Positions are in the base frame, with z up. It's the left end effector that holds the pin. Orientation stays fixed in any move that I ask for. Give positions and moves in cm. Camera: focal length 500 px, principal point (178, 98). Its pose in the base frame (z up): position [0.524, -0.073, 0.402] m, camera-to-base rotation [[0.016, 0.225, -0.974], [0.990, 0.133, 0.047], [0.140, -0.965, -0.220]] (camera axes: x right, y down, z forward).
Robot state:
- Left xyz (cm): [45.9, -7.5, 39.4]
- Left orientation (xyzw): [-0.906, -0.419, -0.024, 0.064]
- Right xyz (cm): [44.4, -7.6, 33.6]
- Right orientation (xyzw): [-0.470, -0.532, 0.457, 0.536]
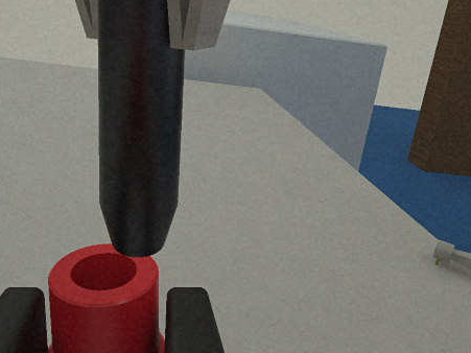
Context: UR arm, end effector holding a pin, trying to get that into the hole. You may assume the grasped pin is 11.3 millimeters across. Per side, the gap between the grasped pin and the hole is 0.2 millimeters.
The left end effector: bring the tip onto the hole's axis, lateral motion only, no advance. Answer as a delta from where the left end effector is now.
[-1.1, -0.7, -0.1]
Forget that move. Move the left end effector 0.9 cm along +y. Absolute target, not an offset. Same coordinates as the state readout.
[45.9, -6.6, 39.4]
